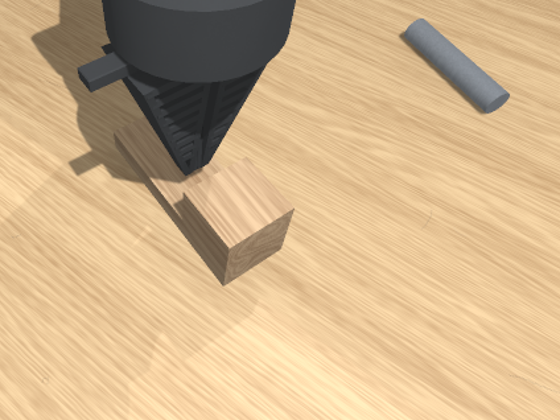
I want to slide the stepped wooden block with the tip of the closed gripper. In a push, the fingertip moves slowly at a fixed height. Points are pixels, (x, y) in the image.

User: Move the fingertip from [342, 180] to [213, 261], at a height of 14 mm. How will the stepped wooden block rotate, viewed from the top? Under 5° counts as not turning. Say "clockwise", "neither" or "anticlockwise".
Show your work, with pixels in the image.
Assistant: In the image, it goes mostly left.
The center of mass is at [207, 196].
The push's line passes below the center of mass.
Pushing left, below the center of mass, turns it clockwise.
Answer: clockwise
